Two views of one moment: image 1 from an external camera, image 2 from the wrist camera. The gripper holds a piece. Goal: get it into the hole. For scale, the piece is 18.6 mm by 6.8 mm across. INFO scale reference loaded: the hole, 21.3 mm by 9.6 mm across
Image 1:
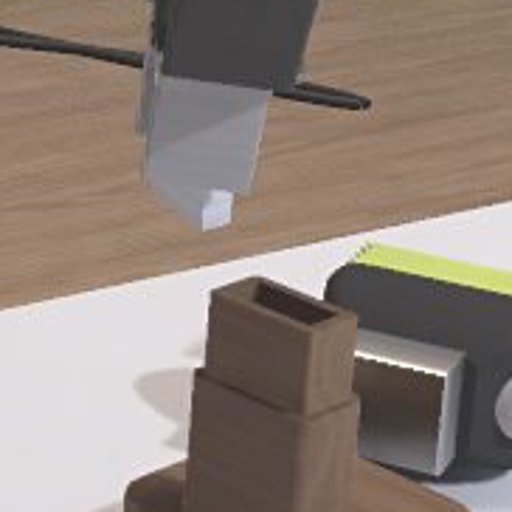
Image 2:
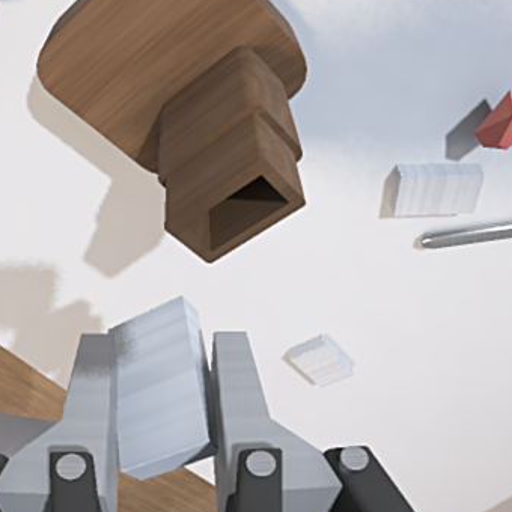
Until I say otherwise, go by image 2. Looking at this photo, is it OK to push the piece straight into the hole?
Not yet. Tilt the piece's rear end 8 degrees left and 3 degrees closer to the camera, pivoting on its leading end. Twist it 13 degrees counterclockwise, as seen from its rear end. Move the piece 17.6 mm right and 17.7 mm closer to the camera. Then slide it straight in.
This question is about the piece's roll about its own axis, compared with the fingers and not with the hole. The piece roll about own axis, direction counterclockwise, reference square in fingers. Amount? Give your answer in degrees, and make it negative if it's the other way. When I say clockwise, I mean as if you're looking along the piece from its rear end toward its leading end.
+30
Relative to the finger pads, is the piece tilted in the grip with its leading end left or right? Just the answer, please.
left
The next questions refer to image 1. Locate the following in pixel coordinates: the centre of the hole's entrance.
(283, 303)
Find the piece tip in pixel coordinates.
(190, 208)
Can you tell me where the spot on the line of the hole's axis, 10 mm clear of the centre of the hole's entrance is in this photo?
(287, 256)
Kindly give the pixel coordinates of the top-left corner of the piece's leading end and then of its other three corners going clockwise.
(151, 193), (179, 185), (230, 223), (202, 231)
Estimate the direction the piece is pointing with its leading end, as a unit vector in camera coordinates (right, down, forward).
[0.01, 0.91, 0.42]
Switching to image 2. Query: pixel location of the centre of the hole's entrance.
(234, 215)
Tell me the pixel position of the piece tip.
(152, 319)
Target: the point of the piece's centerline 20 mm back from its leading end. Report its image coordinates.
(163, 401)
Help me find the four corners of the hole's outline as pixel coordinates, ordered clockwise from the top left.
(180, 228), (261, 174), (289, 202), (210, 252)
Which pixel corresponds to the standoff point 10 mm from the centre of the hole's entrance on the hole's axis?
(237, 249)
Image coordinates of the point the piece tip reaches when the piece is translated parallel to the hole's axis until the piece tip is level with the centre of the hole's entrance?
(154, 275)
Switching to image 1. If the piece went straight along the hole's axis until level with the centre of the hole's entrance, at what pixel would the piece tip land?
(186, 267)
